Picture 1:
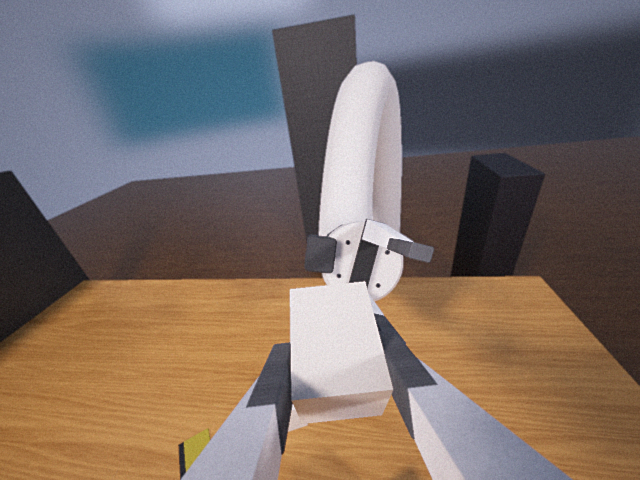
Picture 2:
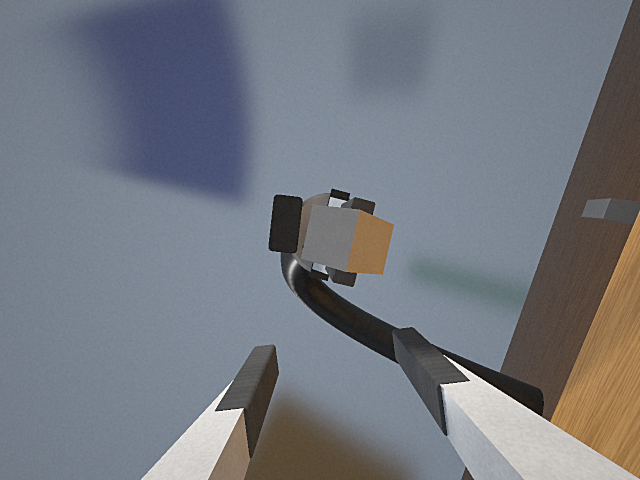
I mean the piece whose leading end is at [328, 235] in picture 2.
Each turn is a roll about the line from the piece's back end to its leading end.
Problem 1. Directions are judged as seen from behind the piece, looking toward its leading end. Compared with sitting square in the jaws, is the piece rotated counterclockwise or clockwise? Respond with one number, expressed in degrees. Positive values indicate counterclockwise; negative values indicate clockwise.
-3

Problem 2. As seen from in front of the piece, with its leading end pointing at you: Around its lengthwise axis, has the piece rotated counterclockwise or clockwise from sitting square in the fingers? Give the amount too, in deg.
3° counterclockwise

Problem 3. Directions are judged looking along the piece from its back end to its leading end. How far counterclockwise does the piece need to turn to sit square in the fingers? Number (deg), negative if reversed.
3
